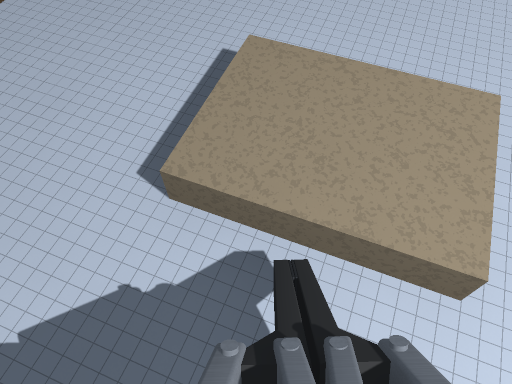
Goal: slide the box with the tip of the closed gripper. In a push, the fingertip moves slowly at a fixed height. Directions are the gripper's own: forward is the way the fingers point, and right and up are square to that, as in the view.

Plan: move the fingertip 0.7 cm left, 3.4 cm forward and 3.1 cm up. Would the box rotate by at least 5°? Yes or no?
Yes
